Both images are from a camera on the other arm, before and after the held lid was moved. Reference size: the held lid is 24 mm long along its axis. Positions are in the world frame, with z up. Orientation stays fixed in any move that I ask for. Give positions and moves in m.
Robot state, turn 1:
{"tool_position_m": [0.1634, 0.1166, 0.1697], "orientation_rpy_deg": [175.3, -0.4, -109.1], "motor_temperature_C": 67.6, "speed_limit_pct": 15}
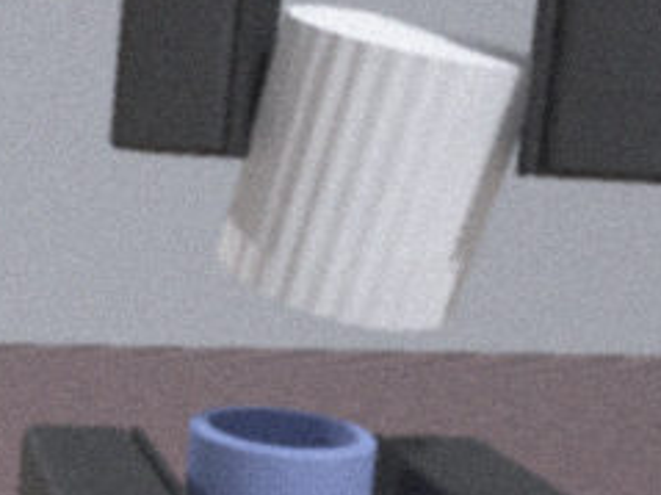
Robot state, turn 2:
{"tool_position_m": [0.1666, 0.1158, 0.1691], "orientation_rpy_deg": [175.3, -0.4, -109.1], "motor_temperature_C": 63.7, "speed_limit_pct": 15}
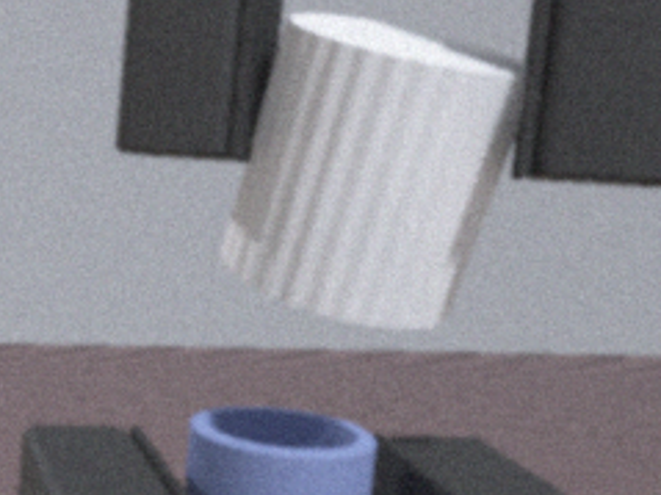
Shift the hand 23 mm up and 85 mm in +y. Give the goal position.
[0.1666, 0.2008, 0.1921]
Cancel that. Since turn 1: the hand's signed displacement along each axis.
[0.0032, -0.0008, -0.0006]
